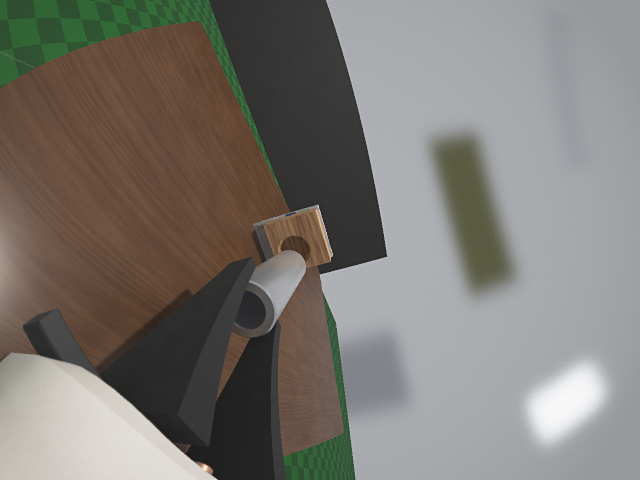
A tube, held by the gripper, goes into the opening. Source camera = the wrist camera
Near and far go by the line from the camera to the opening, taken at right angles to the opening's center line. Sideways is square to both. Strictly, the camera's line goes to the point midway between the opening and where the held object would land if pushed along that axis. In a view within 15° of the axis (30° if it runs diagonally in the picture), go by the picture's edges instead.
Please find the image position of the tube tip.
x=289, y=266

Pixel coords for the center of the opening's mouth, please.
x=294, y=251

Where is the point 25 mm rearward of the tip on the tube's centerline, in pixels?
x=284, y=271

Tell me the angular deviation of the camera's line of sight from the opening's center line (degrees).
20.9

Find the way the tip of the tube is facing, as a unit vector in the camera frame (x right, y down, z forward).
[0.07, -0.08, 0.99]

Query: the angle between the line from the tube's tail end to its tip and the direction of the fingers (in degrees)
12.2

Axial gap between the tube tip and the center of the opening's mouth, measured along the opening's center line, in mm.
Hard to tell at this size: about 25 to 55 mm. A closer look would settle it.

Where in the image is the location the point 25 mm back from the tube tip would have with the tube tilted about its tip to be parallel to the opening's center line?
x=285, y=277

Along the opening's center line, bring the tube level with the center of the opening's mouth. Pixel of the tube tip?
x=294, y=252

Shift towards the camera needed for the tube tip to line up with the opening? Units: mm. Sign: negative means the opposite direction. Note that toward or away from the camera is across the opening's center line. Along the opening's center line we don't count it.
0.9

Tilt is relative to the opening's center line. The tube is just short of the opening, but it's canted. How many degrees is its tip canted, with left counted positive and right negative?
-6.2°

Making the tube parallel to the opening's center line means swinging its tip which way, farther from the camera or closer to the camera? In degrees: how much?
10.7° closer

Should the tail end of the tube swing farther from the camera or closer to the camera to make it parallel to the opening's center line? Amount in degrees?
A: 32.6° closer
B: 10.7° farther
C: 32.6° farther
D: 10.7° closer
B
